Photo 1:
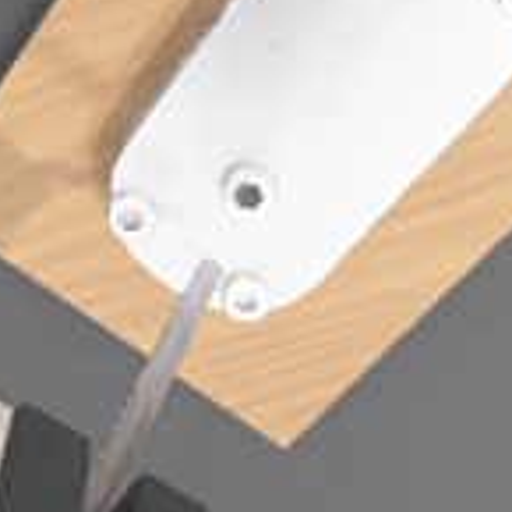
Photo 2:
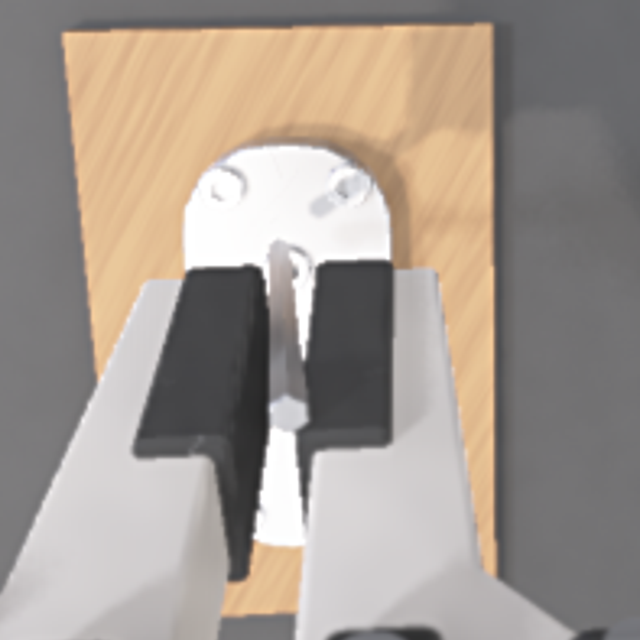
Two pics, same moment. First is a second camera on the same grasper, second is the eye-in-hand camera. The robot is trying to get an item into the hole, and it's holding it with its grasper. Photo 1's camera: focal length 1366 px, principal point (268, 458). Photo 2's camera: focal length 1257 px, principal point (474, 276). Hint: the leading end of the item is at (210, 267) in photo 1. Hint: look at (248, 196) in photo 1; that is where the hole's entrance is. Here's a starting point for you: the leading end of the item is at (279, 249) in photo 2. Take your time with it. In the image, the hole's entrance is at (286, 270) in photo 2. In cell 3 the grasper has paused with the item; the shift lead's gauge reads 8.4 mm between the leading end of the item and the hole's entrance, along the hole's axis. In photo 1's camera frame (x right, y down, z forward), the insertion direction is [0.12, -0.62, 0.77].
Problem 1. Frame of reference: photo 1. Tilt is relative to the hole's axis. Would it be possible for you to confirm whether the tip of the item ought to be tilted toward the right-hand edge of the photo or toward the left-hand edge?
It ought to be tilted toward the left-hand edge.
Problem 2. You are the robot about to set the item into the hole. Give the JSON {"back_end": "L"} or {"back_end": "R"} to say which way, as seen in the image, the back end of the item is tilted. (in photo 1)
{"back_end": "L"}
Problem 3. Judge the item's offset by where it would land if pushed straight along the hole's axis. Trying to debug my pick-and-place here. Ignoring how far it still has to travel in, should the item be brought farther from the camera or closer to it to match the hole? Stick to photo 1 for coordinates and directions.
Closer
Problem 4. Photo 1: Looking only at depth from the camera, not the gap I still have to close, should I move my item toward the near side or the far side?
Toward the near side.
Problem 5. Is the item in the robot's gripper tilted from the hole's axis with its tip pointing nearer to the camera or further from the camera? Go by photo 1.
nearer
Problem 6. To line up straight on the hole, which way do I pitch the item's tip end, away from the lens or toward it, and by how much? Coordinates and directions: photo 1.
Away from the lens, 3°
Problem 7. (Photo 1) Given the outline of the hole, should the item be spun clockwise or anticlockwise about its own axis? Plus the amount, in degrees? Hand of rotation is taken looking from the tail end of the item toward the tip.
Unclear from this view: probably between 22° clockwise and 11° anticlockwise. A closer look or another angle would help.
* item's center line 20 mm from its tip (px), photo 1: (157, 376)
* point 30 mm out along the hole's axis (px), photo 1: (205, 350)
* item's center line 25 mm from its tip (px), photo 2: (282, 291)
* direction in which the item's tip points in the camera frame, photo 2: [-0.16, -0.19, 0.97]
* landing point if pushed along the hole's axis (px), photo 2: (283, 233)
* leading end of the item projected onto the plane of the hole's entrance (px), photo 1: (222, 228)
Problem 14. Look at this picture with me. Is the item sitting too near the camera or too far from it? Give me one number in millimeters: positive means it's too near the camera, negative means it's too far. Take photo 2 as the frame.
+4.9 mm
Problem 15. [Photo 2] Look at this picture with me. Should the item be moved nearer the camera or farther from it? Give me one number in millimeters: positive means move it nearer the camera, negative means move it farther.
-4.9 mm
